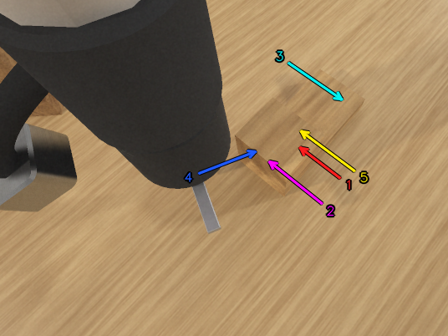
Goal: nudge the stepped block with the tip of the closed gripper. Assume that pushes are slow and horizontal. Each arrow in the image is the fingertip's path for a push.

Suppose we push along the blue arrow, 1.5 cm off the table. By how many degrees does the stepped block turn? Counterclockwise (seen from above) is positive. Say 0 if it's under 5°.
0
